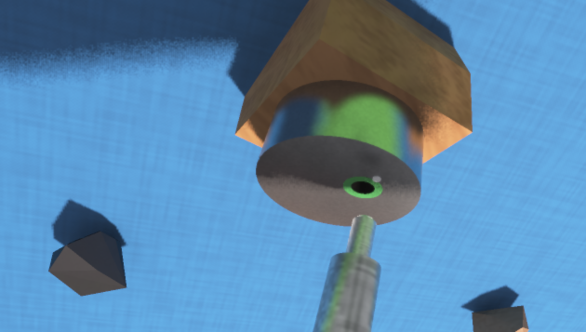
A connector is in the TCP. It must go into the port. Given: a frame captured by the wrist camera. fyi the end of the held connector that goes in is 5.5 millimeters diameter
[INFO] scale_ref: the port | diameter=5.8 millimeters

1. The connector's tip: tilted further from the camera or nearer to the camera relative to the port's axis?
Further
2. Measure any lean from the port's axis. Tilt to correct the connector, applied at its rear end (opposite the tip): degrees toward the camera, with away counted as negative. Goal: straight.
-2°
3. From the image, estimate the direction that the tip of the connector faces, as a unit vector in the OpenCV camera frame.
[0.15, -0.71, 0.69]
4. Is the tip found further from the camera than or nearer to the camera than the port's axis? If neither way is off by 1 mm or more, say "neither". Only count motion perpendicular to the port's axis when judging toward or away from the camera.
Nearer
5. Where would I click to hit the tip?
x=365, y=219
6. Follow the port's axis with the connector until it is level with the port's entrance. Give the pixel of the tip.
x=370, y=185
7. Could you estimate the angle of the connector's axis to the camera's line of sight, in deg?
60°
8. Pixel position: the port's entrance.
x=362, y=187
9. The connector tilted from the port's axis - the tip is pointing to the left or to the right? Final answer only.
Right
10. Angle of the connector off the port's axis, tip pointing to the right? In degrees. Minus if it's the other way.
+3
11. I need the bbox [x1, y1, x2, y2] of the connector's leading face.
[356, 214, 373, 223]
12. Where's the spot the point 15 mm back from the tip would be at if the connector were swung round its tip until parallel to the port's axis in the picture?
x=356, y=285
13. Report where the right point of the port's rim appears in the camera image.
x=374, y=189
